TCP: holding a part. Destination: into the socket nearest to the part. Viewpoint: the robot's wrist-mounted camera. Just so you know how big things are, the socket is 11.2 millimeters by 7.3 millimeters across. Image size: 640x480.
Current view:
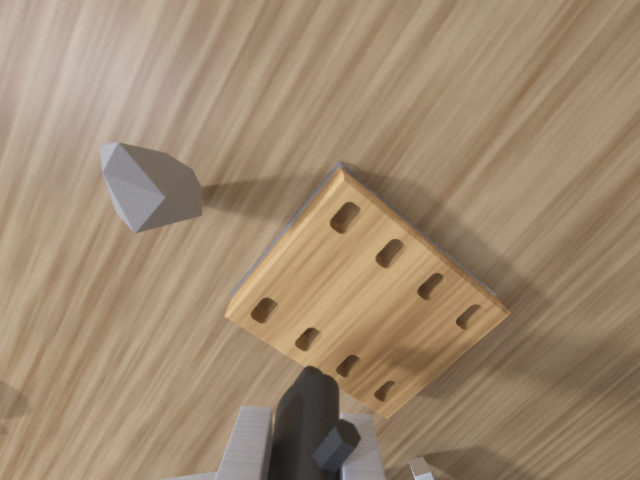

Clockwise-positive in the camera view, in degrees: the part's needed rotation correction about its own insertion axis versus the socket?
10°
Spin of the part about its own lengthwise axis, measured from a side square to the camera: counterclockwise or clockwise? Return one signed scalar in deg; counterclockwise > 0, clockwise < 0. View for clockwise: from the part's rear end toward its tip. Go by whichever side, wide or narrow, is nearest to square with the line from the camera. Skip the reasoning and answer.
-26
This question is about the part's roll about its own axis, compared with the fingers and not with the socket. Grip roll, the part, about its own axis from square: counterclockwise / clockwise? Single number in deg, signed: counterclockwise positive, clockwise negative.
-26
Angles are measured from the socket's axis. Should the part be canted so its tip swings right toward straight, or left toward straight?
Left
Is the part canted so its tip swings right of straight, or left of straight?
Right
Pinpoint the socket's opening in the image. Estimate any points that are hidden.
(308, 339)
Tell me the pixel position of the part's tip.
(308, 378)
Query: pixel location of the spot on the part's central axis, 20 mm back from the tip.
(305, 432)
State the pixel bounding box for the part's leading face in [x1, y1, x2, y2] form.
[294, 365, 322, 390]
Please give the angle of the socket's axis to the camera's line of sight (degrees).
37
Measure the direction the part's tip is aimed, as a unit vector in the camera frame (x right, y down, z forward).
[0.02, -0.35, 0.94]
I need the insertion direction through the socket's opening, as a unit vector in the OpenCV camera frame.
[-0.02, -0.36, 0.93]
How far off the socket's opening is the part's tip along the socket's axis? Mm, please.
20.1 mm
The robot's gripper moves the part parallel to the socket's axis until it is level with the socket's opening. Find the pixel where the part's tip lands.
(308, 339)
